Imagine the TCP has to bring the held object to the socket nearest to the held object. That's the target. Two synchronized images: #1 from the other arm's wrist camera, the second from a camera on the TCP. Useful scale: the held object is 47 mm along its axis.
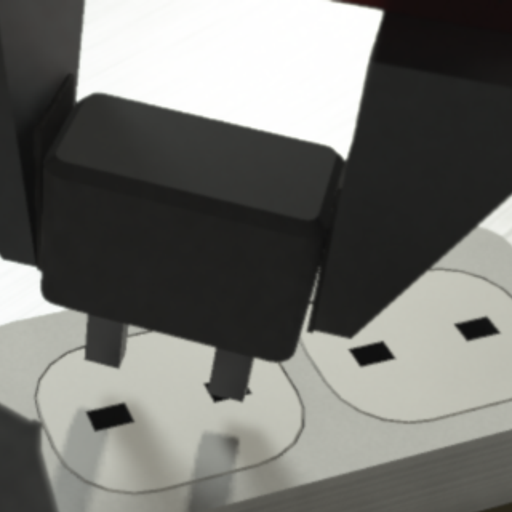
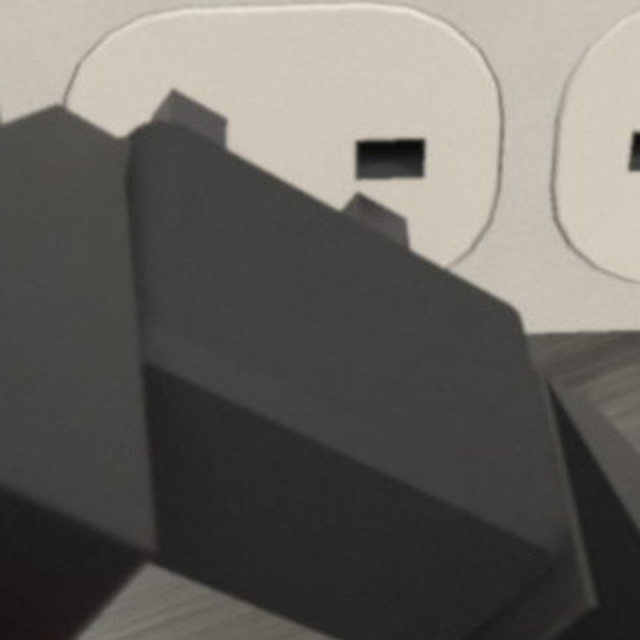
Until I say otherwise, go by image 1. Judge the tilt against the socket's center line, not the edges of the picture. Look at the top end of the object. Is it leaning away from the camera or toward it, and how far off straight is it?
Toward the camera, 1.9 degrees
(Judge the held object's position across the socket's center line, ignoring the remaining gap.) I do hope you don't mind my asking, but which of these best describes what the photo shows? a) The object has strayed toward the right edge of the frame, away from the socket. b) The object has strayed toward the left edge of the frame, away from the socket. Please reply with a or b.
b
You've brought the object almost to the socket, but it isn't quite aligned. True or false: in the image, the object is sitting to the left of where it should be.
True
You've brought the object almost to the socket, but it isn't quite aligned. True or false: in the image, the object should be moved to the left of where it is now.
False
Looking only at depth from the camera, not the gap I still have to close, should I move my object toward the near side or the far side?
Toward the near side.
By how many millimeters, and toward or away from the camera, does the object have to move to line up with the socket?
2 mm toward the camera.
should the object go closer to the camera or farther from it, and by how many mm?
closer to the camera, 2 mm
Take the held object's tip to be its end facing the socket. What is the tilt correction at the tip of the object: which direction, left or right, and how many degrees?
Right, 1.9°
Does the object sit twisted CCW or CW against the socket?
It sits twisted 36.7° CW.
